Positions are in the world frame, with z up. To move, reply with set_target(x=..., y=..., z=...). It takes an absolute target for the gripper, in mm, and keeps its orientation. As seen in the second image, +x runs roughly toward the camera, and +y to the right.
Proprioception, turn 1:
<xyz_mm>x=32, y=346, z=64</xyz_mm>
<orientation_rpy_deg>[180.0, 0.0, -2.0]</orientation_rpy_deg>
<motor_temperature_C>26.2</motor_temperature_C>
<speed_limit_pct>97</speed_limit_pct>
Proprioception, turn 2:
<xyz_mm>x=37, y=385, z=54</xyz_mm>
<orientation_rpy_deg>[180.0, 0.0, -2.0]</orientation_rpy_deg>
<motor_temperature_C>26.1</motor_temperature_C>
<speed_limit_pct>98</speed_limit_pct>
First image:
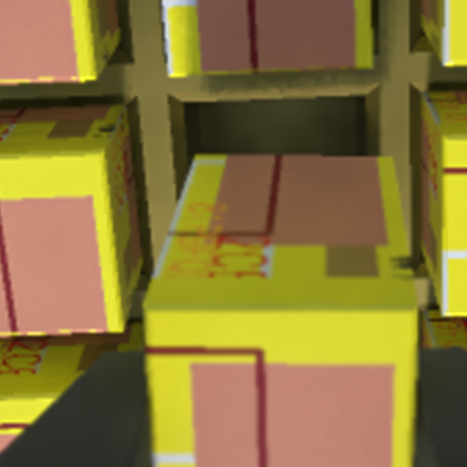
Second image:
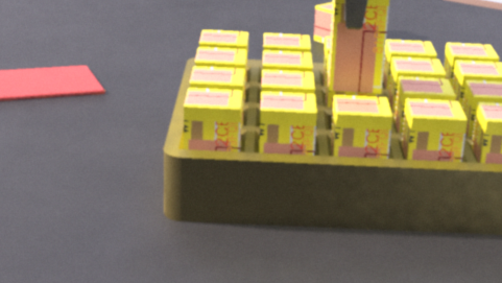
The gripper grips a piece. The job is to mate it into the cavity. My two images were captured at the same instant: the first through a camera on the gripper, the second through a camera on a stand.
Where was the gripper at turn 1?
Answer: x=32, y=346, z=64
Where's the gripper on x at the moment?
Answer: 37 mm
